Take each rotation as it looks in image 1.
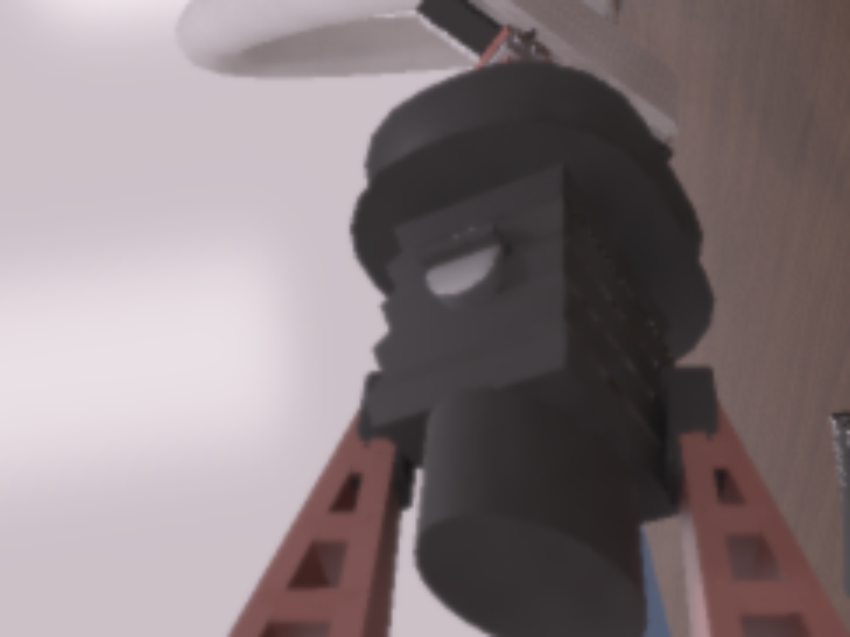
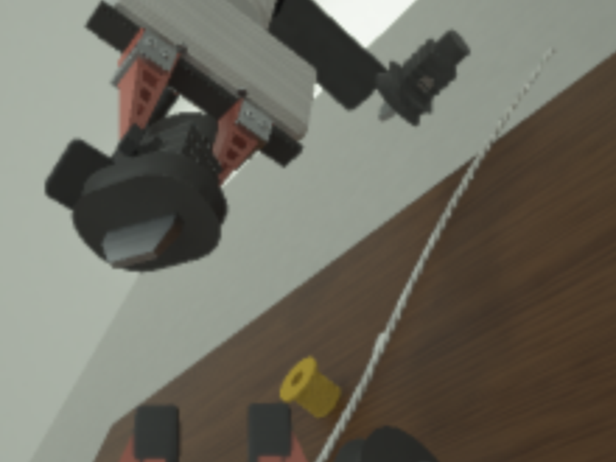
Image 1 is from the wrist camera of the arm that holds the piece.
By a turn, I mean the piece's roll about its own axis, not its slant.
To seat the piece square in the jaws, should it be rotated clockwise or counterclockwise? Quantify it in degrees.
Clockwise, 25°
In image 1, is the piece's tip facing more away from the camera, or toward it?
Away
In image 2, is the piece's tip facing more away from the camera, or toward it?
Toward
